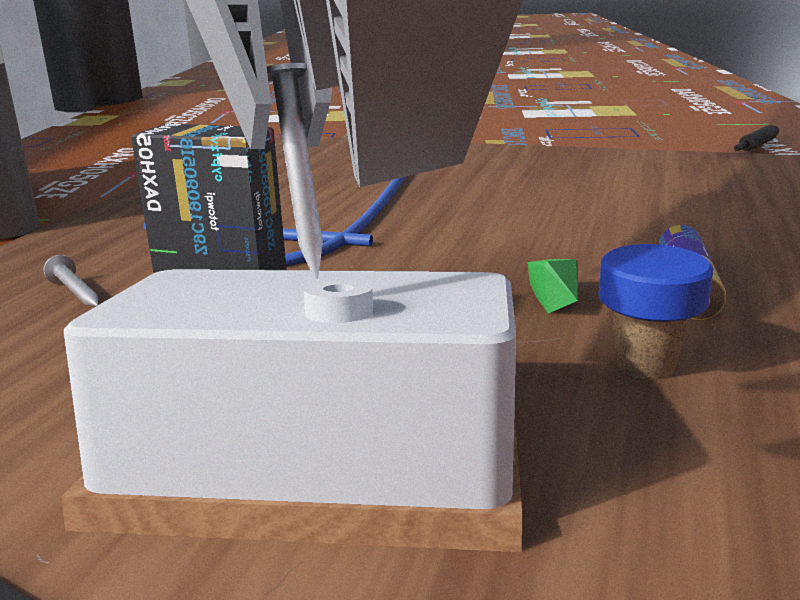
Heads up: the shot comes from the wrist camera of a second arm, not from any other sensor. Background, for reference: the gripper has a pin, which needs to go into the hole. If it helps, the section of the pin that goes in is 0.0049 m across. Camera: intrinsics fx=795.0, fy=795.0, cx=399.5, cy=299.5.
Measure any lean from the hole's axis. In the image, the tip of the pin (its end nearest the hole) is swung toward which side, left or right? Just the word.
right
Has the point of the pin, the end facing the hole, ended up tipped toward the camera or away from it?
Toward the camera
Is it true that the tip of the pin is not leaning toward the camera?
No
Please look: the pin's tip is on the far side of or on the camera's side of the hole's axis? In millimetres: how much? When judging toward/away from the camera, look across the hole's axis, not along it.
7 mm to the far side
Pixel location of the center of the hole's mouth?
(338, 288)
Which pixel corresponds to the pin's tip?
(316, 278)
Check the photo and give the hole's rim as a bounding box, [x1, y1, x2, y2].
[323, 284, 353, 291]
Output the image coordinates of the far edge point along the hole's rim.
(337, 284)
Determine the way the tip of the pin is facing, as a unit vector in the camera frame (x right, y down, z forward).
[0.15, 0.99, 0.09]
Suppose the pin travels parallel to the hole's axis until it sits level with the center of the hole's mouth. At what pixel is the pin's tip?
(316, 280)
